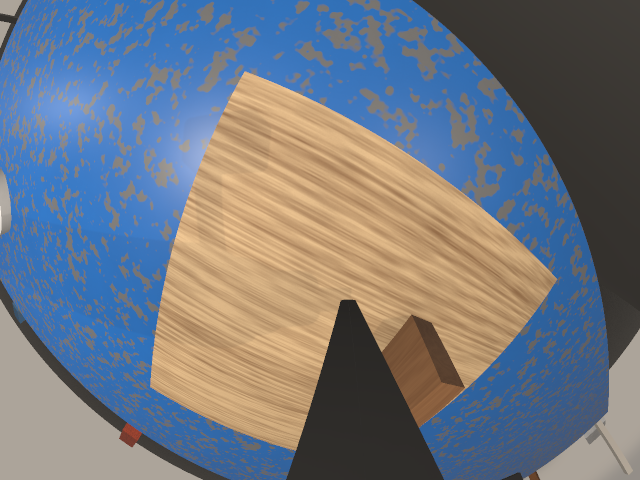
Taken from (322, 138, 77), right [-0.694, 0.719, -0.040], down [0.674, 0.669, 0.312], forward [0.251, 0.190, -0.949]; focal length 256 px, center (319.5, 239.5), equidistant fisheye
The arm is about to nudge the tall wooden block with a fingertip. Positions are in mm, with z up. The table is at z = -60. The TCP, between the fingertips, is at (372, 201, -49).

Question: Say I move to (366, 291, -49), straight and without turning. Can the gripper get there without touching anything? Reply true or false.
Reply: false

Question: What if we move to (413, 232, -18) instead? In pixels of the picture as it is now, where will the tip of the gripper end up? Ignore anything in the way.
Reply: (335, 399)

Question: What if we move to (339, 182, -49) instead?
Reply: (367, 242)

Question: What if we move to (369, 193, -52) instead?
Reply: (341, 288)

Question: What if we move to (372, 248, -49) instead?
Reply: (396, 344)

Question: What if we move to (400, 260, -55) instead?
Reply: (373, 368)

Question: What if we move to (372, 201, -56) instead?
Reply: (347, 296)

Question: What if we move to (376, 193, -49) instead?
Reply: (332, 299)
